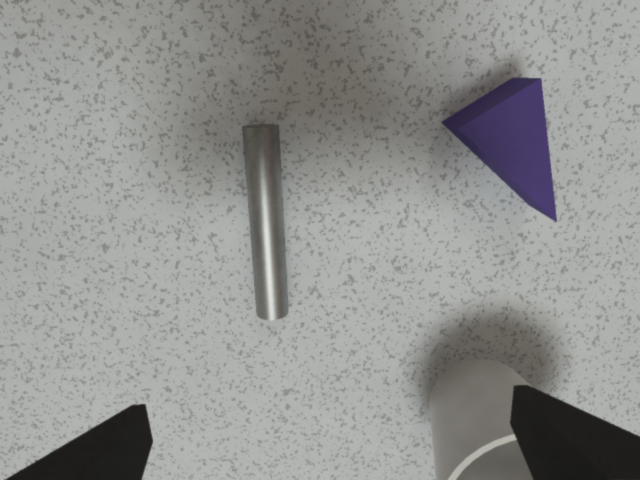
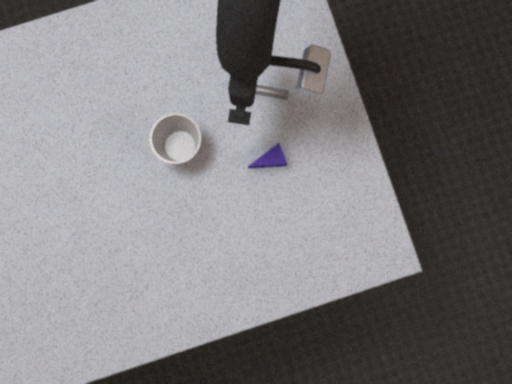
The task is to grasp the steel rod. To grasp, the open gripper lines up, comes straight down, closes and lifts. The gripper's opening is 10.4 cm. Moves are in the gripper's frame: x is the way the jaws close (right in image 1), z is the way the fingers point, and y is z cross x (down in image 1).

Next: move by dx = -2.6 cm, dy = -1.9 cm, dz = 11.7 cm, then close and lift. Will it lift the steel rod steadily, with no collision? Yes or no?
No
